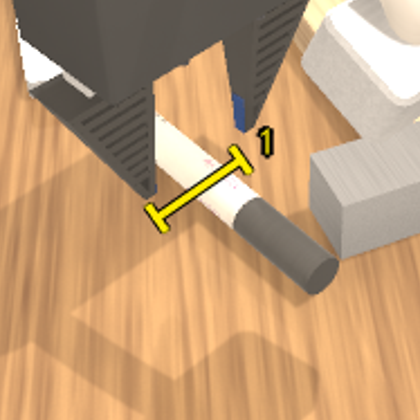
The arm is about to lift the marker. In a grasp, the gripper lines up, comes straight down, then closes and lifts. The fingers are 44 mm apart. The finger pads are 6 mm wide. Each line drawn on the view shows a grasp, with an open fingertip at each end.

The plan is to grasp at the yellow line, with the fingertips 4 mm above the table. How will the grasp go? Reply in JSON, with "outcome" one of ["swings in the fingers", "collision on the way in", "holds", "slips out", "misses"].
{"outcome": "holds"}
